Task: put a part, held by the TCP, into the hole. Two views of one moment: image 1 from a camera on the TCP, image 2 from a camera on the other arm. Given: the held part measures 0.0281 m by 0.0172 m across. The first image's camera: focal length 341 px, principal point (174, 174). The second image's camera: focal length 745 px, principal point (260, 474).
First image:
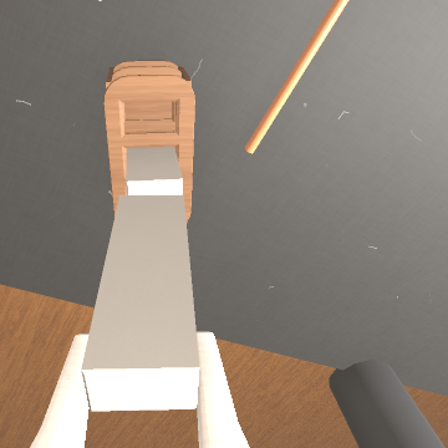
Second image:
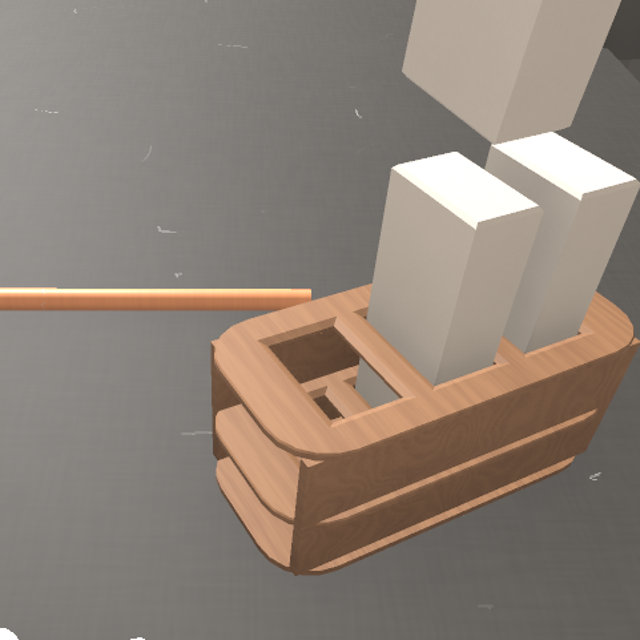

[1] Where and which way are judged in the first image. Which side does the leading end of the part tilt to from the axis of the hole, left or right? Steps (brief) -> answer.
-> Leading end at (152, 210)
50 mm back along its center line: (147, 298)
If it were straight, that would be at (160, 298)
The difference has a component of 13.3 px left
At about 3.1 px/mm, that's 13.3 / 3.1 = 4.3 mm
Its rear end leans asin(4.3 / 50) = 5° that way, so its leading end points right
Answer: Right
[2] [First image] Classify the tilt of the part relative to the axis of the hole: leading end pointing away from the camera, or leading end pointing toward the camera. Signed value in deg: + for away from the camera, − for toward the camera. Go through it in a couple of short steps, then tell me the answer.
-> Leading end at (152, 210)
50 mm back along its center line: (147, 298)
If it were straight, that would be at (160, 298)
The difference has a component of 1.0 px toward the camera
At about 2.17 px/mm, that's 1.0 / 2.17 = 0.5 mm
Its rear end leans asin(0.5 / 50) = 1° that way, so its leading end points away from the camera
Answer: 1
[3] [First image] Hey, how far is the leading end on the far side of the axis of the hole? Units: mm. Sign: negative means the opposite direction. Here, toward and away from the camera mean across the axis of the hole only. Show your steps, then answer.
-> The first image: leading end at (152, 210), hole at (149, 118)
The second image: leading end at (481, 102), hole at (333, 367)
Let g be the gap along the axis, d the offset away from the first image's camera, and s the offset to the right in the first image
s ≈ -4.0 mm
In the first image it looks 40.7 mm out along the axis: 0.33 g + 0.94 d + 0.03 s = 40.7
In the second image it looks 51.2 mm out along the axis: 0.78 g + 0.41 d + 0.47 s = 51.2
Solving: g = 55.5 mm, d = 24.0 mm
Answer: 24.0
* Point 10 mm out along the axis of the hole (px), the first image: (150, 124)
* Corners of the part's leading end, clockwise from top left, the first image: (122, 196), (181, 195), (181, 223), (124, 224)
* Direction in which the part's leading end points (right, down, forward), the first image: [-0.02, -0.48, 0.88]
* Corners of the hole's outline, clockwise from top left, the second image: (267, 342), (334, 322), (403, 394), (333, 419)
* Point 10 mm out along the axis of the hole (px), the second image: (338, 332)
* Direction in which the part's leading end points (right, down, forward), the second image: [-0.07, 0.61, 0.79]
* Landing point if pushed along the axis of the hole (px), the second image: (423, 345)
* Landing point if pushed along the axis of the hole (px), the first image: (147, 157)
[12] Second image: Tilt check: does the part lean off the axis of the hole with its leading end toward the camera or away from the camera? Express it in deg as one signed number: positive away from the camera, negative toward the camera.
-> 4
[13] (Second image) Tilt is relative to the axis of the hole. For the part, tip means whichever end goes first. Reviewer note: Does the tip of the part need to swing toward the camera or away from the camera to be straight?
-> The tip needs to swing 4° toward the camera.
